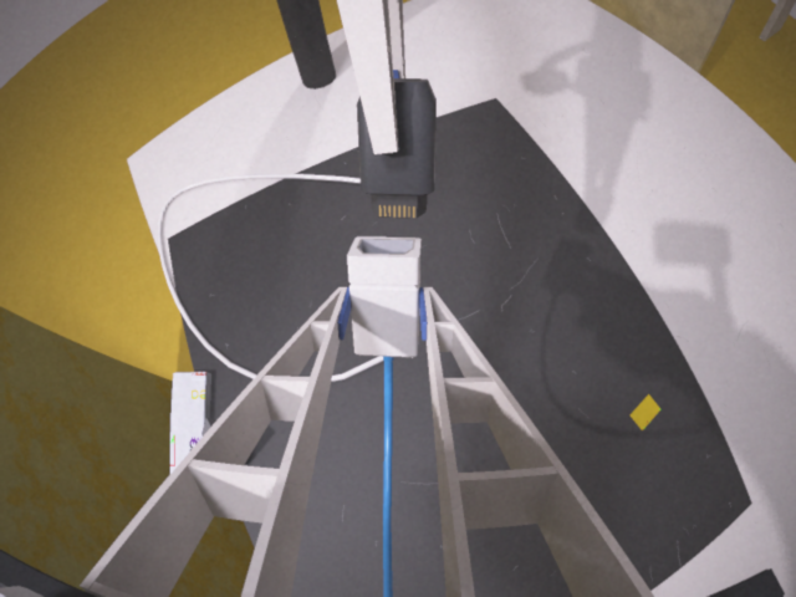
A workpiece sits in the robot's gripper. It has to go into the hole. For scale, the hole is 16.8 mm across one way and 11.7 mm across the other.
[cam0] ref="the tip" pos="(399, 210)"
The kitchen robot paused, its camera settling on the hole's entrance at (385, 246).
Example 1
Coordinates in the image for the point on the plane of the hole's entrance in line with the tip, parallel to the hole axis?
(399, 245)
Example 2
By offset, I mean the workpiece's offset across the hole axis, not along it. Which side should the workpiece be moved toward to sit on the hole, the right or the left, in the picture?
left
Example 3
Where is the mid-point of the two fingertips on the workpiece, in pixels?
(393, 148)
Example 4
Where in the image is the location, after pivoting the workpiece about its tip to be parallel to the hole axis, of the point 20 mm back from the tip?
(398, 146)
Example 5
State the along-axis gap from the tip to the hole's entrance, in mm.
11.6
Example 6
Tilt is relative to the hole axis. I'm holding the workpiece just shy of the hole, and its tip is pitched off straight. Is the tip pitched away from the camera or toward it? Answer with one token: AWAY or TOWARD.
AWAY
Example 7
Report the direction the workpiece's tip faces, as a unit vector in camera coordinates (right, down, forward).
[0.01, 0.81, 0.58]
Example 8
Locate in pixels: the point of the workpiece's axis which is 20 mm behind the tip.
(398, 147)
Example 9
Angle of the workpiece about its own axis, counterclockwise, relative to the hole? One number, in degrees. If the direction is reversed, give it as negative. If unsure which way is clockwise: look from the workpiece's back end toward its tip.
-1
